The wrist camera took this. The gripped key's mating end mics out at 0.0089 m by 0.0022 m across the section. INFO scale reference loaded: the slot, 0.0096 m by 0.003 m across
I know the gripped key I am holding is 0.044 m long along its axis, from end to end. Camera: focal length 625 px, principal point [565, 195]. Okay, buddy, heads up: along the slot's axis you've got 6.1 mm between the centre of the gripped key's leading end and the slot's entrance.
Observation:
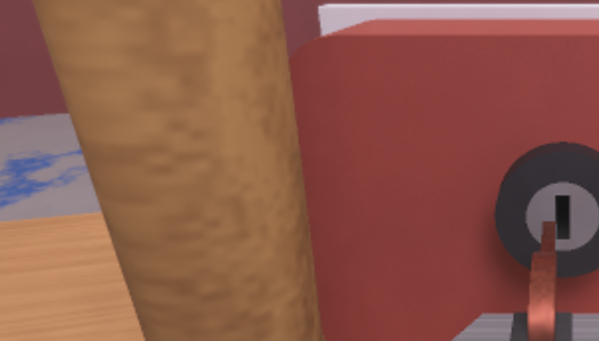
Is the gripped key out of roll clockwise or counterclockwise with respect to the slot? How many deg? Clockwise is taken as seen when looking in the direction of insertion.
0.0 deg
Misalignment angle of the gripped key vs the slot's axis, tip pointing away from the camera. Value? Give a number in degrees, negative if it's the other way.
-0.3
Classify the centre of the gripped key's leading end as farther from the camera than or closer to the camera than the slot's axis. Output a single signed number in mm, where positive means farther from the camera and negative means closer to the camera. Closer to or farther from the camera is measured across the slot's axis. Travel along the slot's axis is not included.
1.4
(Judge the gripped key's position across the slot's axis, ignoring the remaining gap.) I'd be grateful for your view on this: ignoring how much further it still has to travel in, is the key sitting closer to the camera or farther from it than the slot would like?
farther
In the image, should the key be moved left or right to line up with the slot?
Right
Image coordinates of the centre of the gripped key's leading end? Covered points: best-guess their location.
[549, 236]
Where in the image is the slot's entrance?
[563, 217]
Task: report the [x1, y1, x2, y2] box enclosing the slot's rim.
[555, 194, 570, 238]
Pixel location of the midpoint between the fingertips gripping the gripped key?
[543, 336]
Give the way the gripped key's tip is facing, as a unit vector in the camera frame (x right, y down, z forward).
[0.00, -0.37, 0.93]
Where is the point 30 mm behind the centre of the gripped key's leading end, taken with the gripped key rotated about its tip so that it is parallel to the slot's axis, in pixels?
[544, 321]
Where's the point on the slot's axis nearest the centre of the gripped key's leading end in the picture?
[563, 229]
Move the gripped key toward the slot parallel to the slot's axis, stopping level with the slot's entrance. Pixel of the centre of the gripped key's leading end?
[550, 223]
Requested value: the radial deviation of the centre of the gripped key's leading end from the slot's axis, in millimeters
2.9 mm
